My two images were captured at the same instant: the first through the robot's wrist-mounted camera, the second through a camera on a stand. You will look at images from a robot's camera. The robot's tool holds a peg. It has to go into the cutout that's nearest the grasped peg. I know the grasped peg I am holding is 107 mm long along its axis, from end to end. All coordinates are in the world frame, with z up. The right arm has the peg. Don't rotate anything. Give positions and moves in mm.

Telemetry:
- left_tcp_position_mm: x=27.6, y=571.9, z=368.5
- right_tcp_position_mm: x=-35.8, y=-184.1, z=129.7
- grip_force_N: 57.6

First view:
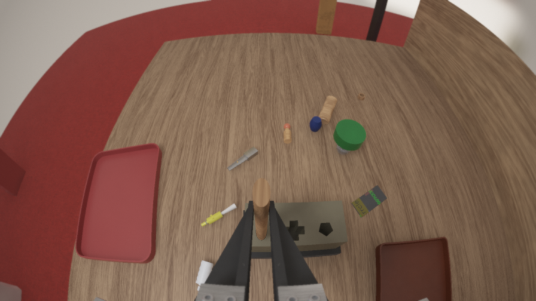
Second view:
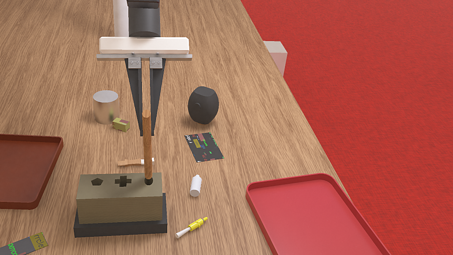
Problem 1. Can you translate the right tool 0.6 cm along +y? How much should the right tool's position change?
x=0.0, y=6.0, z=0.0
